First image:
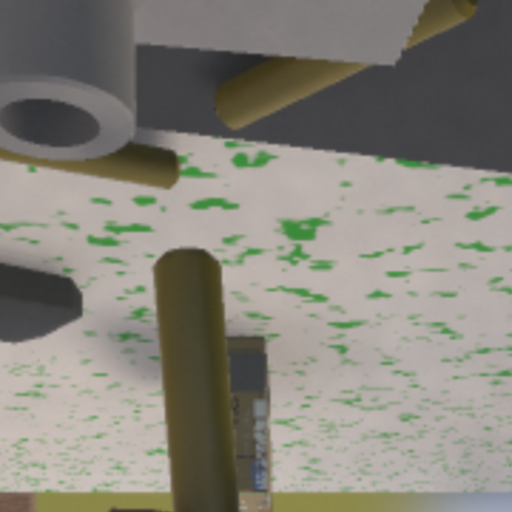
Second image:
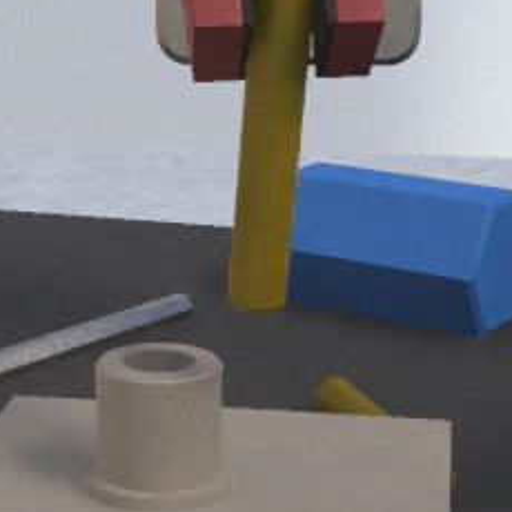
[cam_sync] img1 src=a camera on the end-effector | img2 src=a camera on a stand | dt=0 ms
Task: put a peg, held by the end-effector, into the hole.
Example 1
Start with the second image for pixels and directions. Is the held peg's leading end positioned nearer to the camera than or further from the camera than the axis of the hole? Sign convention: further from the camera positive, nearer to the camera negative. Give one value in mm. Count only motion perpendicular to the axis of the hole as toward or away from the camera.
-7.9
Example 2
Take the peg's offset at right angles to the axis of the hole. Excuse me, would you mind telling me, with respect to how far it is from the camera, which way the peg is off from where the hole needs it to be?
Too near the camera
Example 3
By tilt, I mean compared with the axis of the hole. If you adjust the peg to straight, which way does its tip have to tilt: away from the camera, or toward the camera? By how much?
Toward the camera, 4 degrees
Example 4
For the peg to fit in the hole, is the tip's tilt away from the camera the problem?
Yes
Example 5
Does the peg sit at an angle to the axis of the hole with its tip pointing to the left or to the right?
left
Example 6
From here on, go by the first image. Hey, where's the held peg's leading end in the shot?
(185, 254)
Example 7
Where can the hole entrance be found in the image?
(49, 124)
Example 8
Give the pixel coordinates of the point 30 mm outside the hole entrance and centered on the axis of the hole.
(55, 443)
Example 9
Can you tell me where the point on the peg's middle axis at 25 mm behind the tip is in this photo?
(205, 497)
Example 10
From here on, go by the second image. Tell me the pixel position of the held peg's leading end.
(255, 308)
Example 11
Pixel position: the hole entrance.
(159, 360)
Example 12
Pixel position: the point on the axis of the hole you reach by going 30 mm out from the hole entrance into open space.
(159, 124)
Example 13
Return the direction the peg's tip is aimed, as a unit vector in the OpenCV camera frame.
[-0.09, 0.92, 0.39]
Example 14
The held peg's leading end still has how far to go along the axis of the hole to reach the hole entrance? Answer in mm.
9.4 mm
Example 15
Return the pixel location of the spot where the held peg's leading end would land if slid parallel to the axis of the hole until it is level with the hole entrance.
(254, 381)
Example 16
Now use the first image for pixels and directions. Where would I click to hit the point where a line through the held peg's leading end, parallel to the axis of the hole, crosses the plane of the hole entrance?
(184, 162)
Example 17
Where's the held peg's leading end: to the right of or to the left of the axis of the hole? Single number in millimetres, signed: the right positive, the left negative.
12.9
